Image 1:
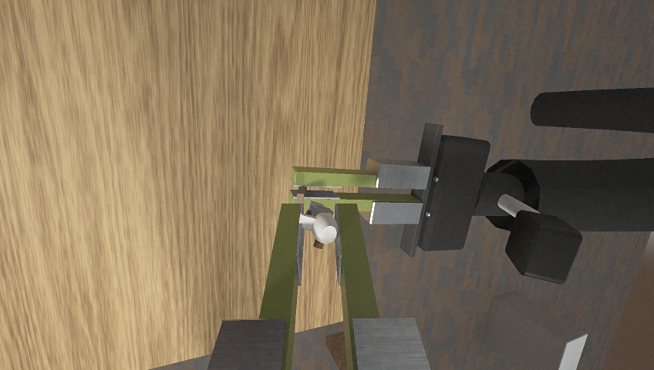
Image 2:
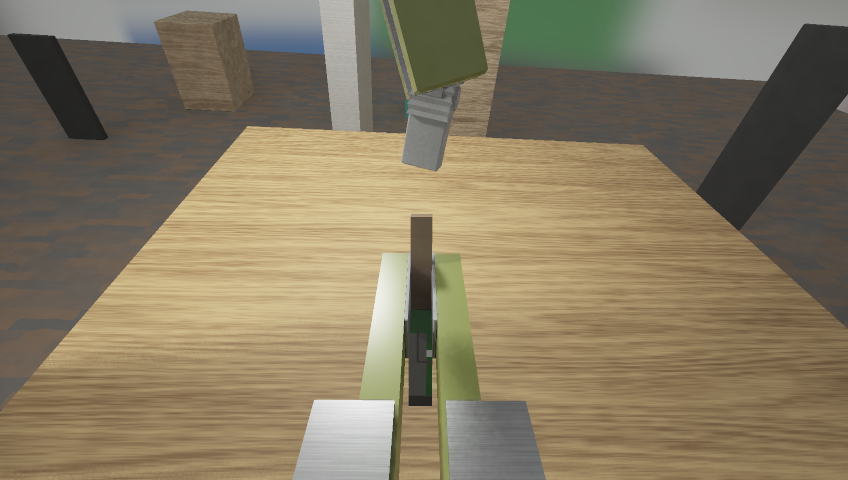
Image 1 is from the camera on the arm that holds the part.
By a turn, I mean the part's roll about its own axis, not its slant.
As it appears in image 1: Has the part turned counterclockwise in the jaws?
no
